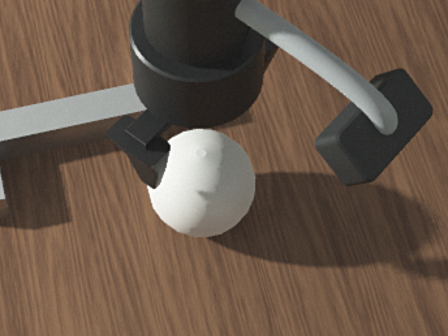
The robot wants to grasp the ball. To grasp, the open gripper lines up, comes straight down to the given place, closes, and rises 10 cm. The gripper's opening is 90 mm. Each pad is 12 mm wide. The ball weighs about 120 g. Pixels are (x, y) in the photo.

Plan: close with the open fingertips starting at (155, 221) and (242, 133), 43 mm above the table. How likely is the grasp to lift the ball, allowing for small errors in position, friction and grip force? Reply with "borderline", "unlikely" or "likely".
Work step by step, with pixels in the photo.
Way in: clear.
The fingers overlap it by 28 mm from their tips.
Width at the pads: 68 mm
Once gripped, the pads press on it about 10° from head-on.
Weight: about 120 g
Center of mass: (201, 183), 1 mm horizontally from the middle of where it's gripped
The pads can hold that.
Answer: likely
